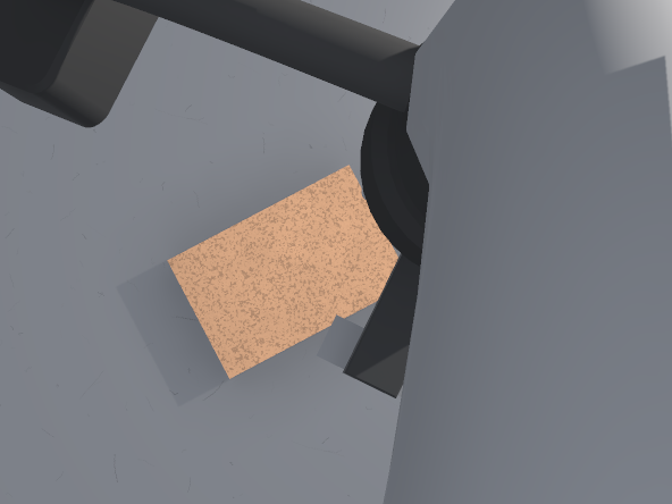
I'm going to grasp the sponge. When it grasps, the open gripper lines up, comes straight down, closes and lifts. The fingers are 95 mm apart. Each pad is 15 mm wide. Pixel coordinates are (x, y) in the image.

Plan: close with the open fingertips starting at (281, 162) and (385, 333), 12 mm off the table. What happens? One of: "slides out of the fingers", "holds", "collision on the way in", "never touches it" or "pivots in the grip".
holds
